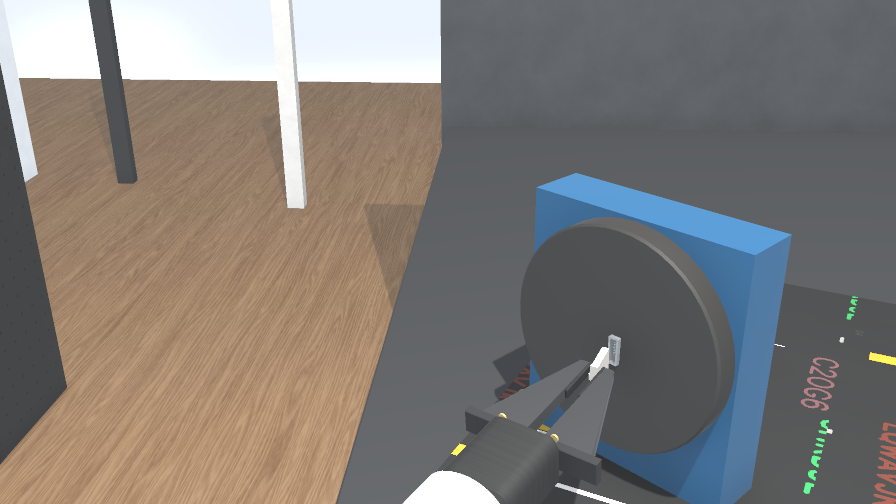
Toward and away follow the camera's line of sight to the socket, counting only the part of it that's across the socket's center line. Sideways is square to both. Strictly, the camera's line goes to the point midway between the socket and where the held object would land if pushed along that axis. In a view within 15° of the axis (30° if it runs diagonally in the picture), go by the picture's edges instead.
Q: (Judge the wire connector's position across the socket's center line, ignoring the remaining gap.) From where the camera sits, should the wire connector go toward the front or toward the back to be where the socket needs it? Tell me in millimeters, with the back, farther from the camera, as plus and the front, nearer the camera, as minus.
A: -2 mm

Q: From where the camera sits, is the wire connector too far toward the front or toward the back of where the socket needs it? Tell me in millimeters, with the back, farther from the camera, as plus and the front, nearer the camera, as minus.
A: +2 mm

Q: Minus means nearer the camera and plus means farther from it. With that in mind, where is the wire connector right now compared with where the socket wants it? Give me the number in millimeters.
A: +2 mm

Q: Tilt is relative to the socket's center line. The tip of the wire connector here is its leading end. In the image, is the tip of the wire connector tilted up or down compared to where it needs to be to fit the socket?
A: up

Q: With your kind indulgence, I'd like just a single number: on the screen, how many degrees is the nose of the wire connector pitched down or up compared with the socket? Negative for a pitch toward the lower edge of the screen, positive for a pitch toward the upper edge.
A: +18.7°

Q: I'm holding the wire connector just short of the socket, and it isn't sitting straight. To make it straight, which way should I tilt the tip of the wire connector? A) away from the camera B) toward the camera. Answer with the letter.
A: B

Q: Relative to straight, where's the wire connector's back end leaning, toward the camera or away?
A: It's leaning toward the camera.

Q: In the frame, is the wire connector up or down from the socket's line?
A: It's down from the line in the frame.

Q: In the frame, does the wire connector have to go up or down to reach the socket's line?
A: It has to go up in the frame.
